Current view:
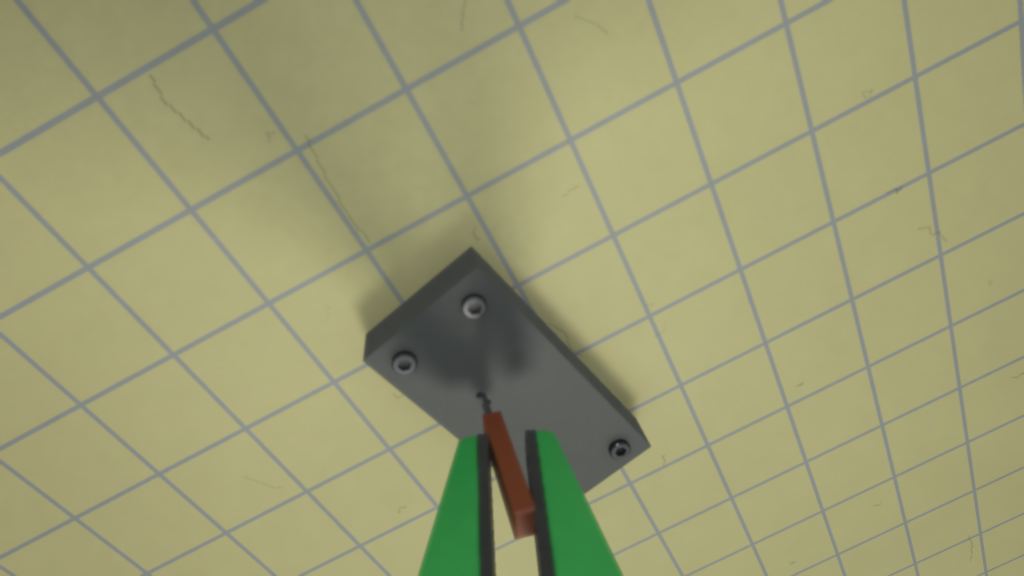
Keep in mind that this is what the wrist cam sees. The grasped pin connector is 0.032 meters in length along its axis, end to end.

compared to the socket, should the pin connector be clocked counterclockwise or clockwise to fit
counterclockwise
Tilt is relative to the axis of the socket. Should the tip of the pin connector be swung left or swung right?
It should be swung right.
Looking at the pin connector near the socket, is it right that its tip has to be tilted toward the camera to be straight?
No
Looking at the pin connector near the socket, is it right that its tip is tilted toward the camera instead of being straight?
Yes
